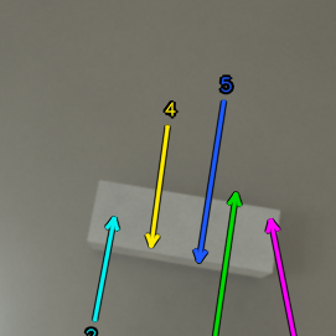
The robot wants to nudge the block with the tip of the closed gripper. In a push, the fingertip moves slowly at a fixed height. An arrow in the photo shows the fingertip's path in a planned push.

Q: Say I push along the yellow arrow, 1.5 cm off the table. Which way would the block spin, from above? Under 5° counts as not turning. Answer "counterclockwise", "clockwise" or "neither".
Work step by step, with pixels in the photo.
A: The push goes from (167, 126) to (151, 245).
In the photo, it goes mostly down.
The center of mass is at (182, 230).
The push's line passes left of the center of mass.
Pushing down, left of the center of mass, turns it counterclockwise.
Answer: counterclockwise
